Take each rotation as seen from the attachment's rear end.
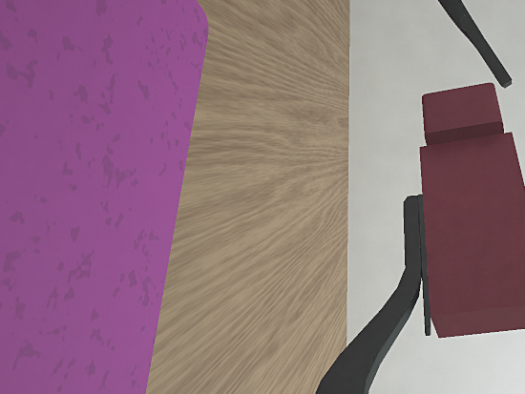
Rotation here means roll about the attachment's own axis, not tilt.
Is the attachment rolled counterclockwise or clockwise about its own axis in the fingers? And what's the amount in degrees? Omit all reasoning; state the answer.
counterclockwise, 10 degrees
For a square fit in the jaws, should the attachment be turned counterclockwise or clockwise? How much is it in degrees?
clockwise, 10 degrees
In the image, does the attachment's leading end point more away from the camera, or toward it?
away
